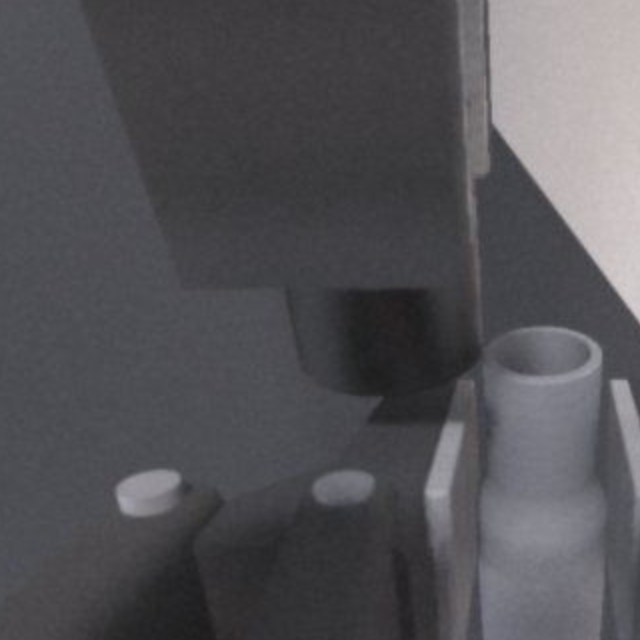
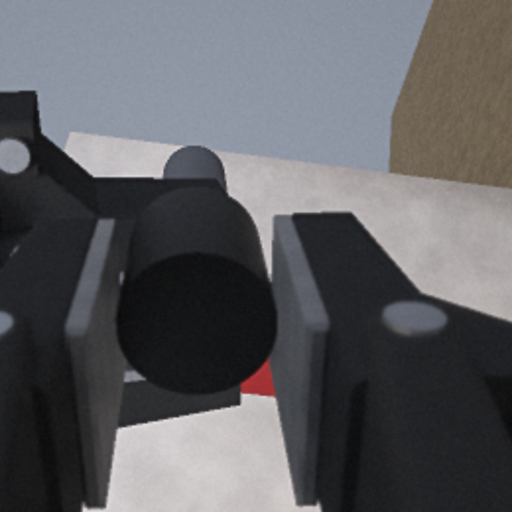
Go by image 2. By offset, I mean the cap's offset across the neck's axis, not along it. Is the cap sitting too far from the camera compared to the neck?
No
